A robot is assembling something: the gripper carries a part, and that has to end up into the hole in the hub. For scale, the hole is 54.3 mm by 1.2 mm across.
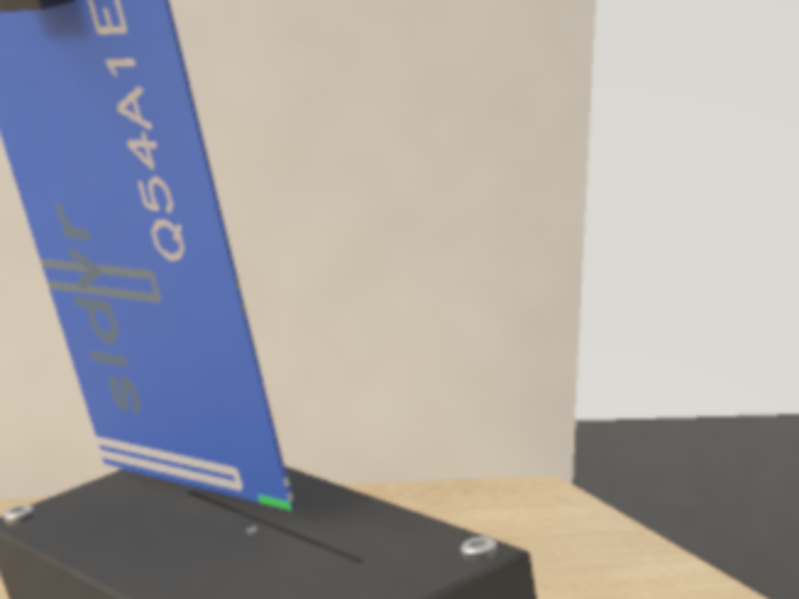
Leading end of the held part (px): (194, 485)
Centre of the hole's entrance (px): (269, 524)
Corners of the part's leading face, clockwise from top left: (108, 466), (112, 464), (290, 507), (286, 509)
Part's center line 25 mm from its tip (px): (153, 343)
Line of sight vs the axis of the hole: 69°
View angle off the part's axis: 71°
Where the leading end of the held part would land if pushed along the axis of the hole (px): (199, 502)
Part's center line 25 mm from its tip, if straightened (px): (153, 343)
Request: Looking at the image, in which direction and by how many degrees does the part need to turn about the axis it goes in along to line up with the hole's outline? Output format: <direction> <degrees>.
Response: clockwise 8
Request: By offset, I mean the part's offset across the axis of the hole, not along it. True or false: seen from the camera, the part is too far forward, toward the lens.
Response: False
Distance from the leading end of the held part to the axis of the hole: 20.9 mm
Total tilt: 0°
